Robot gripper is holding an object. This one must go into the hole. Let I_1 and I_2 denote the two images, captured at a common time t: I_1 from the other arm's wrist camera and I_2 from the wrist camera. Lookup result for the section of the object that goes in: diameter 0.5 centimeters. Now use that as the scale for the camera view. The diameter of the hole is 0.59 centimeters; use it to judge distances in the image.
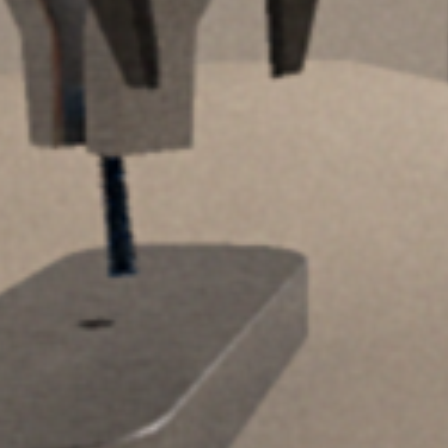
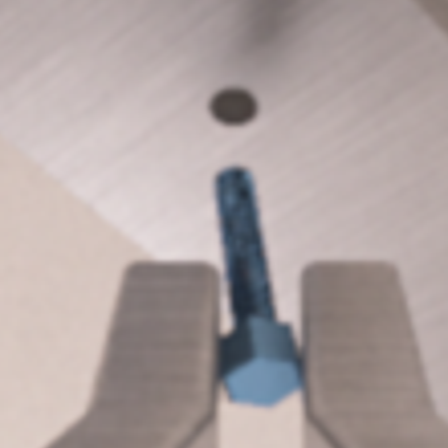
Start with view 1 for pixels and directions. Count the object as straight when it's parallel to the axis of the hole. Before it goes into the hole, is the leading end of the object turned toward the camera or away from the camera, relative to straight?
toward
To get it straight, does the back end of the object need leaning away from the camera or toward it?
Toward the camera
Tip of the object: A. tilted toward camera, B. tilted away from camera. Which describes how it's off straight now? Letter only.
A
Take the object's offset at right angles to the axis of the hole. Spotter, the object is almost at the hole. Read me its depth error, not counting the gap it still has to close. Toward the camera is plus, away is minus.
-3 mm
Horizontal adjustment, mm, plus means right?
-5 mm
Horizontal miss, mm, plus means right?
5 mm
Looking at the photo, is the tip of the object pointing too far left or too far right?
It's pointing too far right.
